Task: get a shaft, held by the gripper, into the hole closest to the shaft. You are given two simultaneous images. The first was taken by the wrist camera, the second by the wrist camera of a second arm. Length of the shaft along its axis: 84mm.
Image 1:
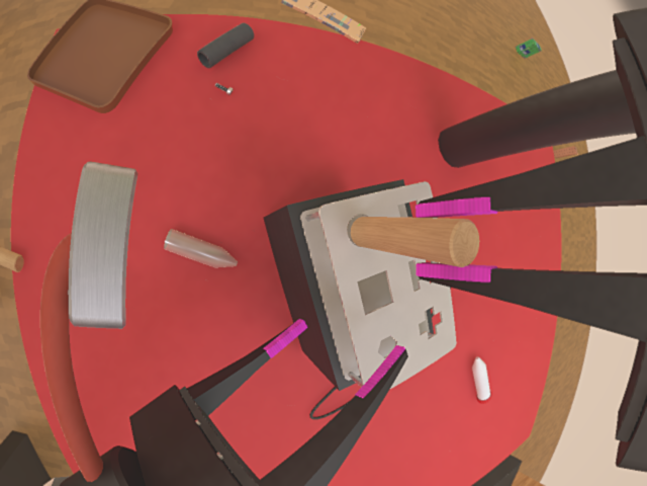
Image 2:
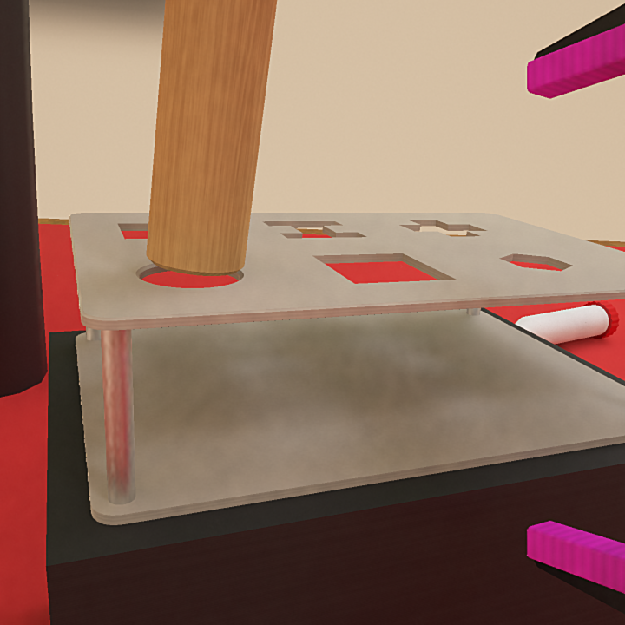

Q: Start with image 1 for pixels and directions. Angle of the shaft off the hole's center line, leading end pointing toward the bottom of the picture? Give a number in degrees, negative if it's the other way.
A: -5
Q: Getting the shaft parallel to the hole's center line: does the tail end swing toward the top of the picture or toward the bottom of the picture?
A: up
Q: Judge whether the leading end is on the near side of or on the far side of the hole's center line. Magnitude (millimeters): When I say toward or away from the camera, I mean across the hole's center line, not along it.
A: 0 mm
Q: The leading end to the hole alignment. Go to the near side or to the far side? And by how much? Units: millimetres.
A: 0 mm
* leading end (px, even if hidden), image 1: (363, 231)
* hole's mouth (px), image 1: (361, 230)
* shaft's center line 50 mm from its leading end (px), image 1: (414, 237)
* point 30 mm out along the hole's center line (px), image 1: (388, 228)
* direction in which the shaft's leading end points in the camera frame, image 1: [-0.38, -0.09, 0.92]
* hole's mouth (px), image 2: (190, 273)
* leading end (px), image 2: (195, 263)
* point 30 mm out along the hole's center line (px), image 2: (191, 118)
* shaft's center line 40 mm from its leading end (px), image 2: (216, 52)
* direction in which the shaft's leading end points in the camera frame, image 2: [-0.15, 0.94, 0.30]
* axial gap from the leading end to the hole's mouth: 2 mm
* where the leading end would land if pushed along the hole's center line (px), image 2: (195, 273)
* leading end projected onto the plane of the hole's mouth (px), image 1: (361, 231)
